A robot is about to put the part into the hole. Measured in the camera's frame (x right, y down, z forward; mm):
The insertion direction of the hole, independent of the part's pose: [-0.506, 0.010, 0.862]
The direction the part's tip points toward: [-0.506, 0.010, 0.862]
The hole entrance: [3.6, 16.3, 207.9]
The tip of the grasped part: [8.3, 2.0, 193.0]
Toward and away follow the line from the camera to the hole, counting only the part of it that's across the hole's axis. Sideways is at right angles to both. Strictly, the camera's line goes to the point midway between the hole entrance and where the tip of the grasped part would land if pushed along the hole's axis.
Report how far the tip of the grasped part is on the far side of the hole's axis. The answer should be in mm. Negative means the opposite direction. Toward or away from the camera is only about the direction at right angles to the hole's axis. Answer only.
-4
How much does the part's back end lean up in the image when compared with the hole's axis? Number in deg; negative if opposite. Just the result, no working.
0
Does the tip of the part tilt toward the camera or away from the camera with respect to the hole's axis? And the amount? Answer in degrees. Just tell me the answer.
0°
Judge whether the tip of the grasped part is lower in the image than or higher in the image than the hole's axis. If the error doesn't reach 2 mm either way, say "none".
Higher
